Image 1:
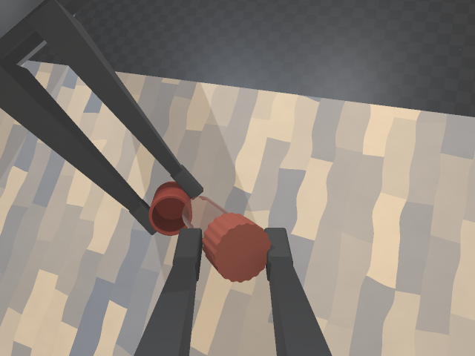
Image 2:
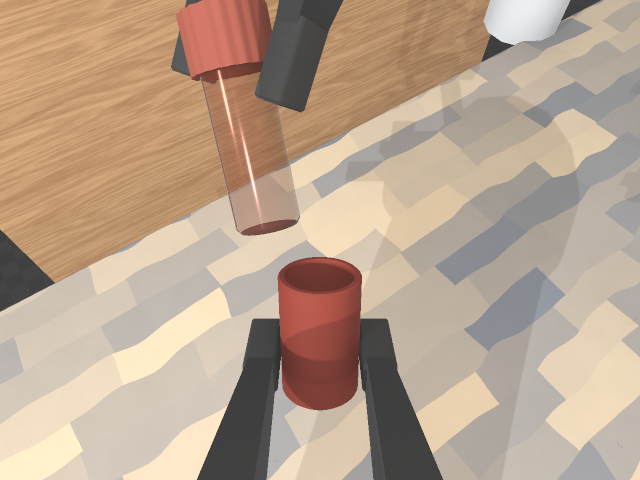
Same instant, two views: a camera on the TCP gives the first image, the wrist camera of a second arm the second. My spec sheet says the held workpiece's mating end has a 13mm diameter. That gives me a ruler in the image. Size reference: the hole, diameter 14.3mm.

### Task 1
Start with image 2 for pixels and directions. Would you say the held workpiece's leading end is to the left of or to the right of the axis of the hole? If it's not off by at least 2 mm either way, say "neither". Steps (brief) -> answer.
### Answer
Tip at (269, 227), hole at (319, 274)
Gap along the axis ≈ 8.3 mm
Pushed straight in, it lands at (271, 264)
Its miss has a component of 48.2 px to the left
Scale that way ≈ 4.92 px/mm
Offset = 48.2 / 4.92 = 9.8 mm
Answer: Left
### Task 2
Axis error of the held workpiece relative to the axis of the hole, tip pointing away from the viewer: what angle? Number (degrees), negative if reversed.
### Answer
-10
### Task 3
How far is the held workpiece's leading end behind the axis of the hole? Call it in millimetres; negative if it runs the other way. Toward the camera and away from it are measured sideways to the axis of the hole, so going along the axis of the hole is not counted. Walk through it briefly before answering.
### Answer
Image 2: tip at (269, 227), hole at (319, 274)
Image 1: tip at (198, 212), hole at (170, 215)
Let g be the gap along the axis, d the offset away from image 2's camera, and s the offset to the right in image 2
s ≈ -9.8 mm
In image 2 it looks 9.4 mm out along the axis: 0.89 g + 0.46 d + 0.03 s = 9.4
In image 1 it looks 10.0 mm across the axis (right is positive): 0.78 d - 0.62 s = 10.0
Solving: g = 8.3 mm, d = 5.0 mm
Answer: +5.0
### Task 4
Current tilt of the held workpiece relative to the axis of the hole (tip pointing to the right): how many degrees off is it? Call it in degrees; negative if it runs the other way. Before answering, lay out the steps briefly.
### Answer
Tip at (269, 227)
30 mm back along its center line: (235, 71)
If it were straight, that would be at (261, 68)
The difference has a component of 28.8 px to the left
At about 5.58 px/mm, that's 28.8 / 5.58 = 5.2 mm
Its tail end leans asin(5.2 / 30) = 10° that way, so its tip points to the right
Answer: +10
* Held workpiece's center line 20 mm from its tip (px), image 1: (217, 229)
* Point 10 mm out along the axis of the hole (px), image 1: (169, 223)
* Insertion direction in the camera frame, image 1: [-0.16, -0.18, 0.97]
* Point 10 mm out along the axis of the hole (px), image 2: (319, 227)
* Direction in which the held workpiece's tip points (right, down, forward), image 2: [0.18, 0.95, 0.24]
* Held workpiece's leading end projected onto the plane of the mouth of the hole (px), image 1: (197, 206)
